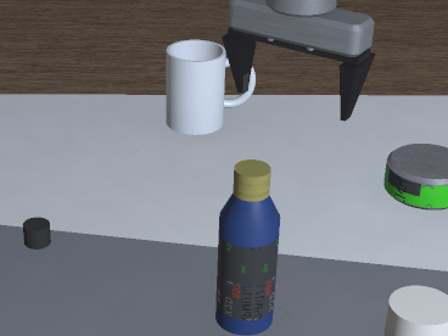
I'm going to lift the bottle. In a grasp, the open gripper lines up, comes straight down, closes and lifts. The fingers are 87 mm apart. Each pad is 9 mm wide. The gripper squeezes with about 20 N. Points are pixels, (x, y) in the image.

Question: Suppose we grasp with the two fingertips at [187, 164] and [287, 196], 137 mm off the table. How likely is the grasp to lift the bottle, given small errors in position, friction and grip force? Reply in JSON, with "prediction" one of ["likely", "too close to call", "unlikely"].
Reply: {"prediction": "unlikely"}
